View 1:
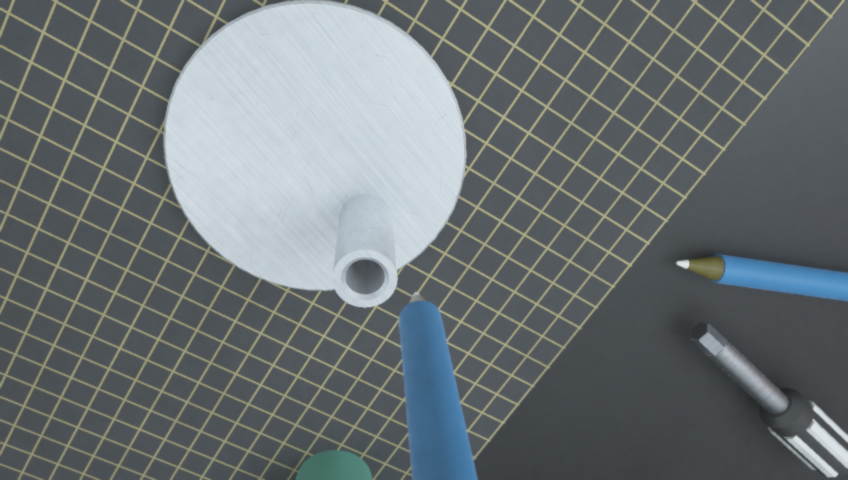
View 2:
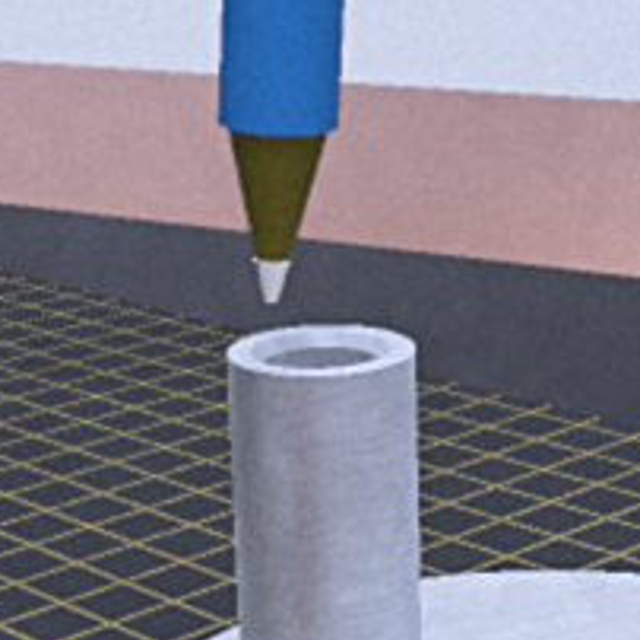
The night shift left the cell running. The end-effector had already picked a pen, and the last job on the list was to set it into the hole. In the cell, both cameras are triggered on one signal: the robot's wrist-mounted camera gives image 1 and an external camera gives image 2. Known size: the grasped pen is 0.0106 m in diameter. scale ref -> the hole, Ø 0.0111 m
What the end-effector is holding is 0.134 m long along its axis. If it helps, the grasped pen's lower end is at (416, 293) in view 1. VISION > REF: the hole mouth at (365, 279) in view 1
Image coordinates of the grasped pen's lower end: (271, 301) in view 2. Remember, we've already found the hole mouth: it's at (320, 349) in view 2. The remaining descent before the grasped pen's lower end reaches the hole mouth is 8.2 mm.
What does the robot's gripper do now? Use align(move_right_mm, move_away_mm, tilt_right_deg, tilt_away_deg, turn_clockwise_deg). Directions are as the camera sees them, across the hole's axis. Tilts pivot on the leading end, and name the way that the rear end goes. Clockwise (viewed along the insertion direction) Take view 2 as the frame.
align(4.4, 13.1, -4, 1, 0)
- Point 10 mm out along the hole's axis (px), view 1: (364, 296)
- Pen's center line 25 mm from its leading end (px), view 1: (422, 336)
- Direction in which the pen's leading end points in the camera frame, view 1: [-0.07, -0.33, 0.94]
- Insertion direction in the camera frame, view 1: [-0.07, -0.40, 0.91]
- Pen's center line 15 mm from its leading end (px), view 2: (277, 135)
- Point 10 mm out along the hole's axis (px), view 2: (317, 247)
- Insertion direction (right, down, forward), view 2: [0.05, 0.96, 0.26]
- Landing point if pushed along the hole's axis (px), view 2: (274, 389)
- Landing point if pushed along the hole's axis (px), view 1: (414, 280)

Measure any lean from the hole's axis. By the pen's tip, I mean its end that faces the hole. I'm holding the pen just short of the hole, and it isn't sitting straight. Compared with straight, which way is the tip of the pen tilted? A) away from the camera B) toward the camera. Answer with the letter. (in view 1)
A

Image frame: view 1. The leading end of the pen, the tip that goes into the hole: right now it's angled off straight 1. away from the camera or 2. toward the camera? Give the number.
1
